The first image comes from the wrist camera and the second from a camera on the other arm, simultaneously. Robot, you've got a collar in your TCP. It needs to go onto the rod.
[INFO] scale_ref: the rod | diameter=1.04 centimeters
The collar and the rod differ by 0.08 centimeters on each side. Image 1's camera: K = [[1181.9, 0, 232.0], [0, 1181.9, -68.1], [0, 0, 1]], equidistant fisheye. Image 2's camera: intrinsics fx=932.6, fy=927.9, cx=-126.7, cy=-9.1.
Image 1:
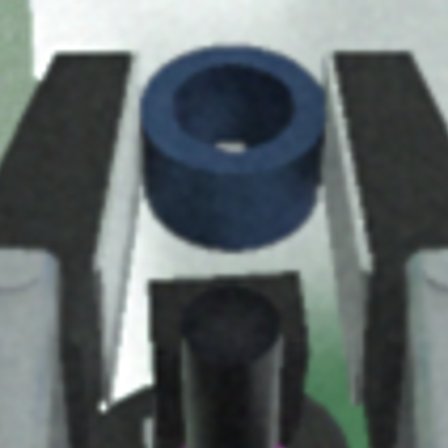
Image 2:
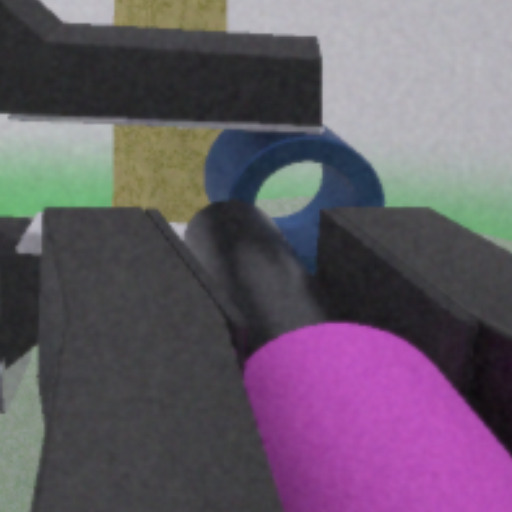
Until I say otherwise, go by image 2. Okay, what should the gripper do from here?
Tilt the collar's rear end 2 degrees to the right, pivoting on its leading end. Move the collar 10.8 mm to the left and 0.9 mm toward the bottom of the picture. Then push it straight on.
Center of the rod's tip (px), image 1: [231, 324]
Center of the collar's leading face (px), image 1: [231, 186]
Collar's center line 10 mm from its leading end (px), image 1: [233, 118]
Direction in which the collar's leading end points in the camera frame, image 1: [-0.02, 0.82, 0.58]
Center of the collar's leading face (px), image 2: [306, 209]
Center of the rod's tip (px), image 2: [231, 244]
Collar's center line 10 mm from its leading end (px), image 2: [278, 179]
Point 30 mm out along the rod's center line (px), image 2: [180, 156]
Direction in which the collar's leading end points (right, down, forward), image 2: [-0.10, 0.16, -0.98]
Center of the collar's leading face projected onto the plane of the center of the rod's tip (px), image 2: [333, 242]
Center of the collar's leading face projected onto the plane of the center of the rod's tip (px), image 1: [231, 246]
